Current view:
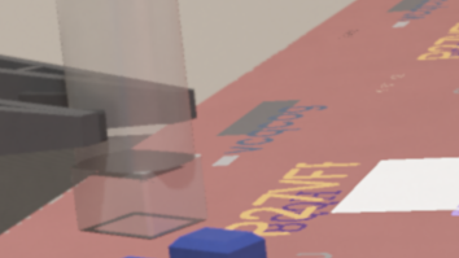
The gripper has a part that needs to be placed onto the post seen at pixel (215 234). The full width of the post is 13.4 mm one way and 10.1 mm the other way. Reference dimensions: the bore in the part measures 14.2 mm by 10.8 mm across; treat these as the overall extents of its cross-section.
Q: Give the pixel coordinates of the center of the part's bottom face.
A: [142, 225]

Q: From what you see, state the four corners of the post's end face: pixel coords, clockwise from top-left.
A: [179, 236], [205, 226], [252, 231], [225, 241]

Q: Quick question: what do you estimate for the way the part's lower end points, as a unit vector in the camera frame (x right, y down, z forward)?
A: [0.13, 0.98, 0.13]

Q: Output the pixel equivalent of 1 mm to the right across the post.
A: 5.8

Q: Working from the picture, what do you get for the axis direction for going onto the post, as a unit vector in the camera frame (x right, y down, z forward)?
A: [0.13, 0.98, 0.13]

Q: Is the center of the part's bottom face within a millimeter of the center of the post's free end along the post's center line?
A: Yes

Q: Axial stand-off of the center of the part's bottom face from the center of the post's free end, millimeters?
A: 0.1 mm

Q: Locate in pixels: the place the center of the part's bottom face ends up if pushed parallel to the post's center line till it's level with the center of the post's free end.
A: [142, 226]

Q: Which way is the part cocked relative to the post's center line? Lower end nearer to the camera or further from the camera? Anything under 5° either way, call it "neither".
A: neither

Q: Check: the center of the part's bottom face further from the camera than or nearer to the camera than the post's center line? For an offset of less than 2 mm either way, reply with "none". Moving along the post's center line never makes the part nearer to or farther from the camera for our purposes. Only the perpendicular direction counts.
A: Further

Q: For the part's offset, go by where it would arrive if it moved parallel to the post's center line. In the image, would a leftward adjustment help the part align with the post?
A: No

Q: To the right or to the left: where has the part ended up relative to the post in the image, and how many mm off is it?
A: To the left, 12.4 mm

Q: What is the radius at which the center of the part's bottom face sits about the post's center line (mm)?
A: 17.1
